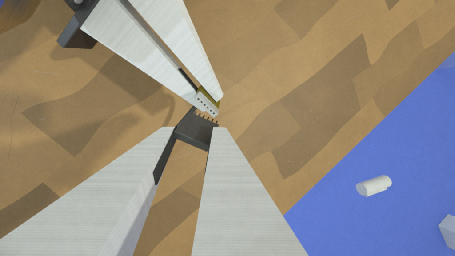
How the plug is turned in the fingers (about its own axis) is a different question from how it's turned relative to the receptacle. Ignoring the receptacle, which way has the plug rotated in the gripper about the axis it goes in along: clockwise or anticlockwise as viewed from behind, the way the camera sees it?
clockwise

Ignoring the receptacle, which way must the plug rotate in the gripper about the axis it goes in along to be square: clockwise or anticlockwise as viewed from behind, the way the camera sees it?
anticlockwise

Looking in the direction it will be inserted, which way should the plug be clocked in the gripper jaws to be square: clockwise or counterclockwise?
Counterclockwise

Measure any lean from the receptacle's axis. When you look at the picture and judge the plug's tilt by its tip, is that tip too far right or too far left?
The tip is too far right.

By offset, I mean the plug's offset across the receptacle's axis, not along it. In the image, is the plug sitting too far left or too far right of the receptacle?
Right

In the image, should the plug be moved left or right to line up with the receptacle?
Left

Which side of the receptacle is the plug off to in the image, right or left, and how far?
Right, 1.5 mm

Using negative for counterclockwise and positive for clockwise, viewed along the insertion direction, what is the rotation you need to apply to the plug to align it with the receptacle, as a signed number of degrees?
+25°
